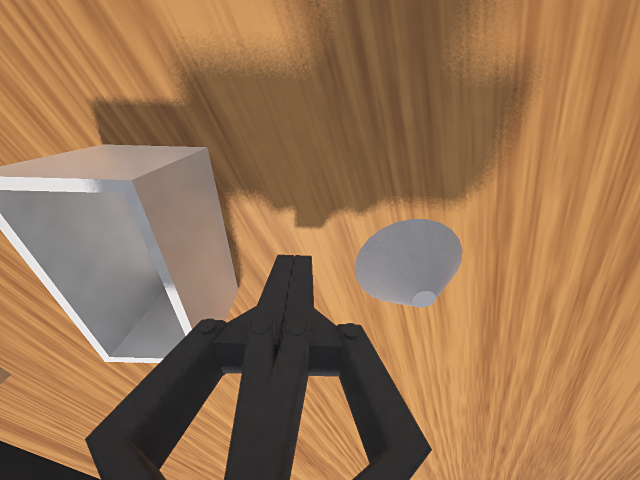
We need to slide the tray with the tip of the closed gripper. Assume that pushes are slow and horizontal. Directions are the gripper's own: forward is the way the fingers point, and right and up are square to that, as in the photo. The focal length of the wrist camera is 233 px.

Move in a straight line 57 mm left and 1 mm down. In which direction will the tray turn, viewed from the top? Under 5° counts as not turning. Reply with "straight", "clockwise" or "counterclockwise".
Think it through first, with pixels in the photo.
The push goes from (294, 268) to (169, 266).
In the photo, it goes mostly left.
The center of mass is at (160, 252). Projected to the push's height, it's at (144, 266).
The push's line passes through the center of mass.
Pushing left, through the center of mass, slides it with almost no turn.
Answer: straight
